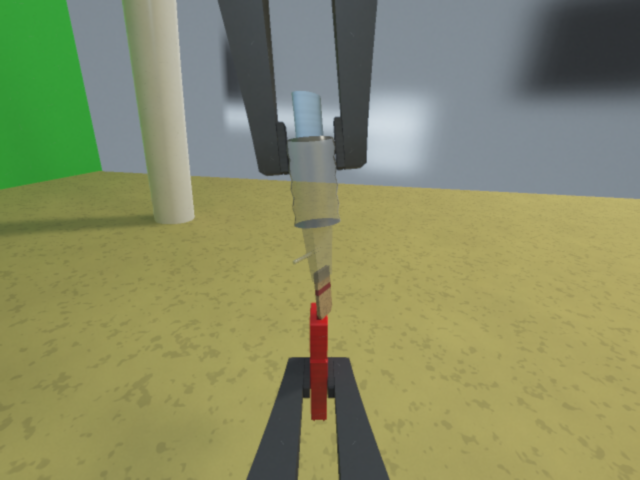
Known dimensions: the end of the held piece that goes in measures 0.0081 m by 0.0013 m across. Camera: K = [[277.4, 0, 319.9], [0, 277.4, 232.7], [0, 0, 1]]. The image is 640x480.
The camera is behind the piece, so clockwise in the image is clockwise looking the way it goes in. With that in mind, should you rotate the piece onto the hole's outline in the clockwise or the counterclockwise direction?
Rotate it in the counterclockwise direction.

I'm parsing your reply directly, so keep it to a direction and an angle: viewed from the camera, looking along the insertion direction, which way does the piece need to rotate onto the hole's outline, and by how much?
counterclockwise 30.9°

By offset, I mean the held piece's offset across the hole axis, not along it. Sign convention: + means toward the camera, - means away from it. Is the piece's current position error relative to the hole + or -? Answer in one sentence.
The error is +.

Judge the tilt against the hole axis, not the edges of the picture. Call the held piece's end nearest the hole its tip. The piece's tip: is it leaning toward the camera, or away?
toward

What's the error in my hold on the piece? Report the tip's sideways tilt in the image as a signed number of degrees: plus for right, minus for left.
4.7°

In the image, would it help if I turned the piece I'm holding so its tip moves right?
No

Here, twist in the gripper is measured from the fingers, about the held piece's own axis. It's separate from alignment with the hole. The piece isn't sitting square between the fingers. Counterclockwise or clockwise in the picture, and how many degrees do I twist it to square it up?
Counterclockwise, 30.9°

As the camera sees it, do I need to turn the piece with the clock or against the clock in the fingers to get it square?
against

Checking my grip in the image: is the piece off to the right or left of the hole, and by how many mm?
Right, 2 mm
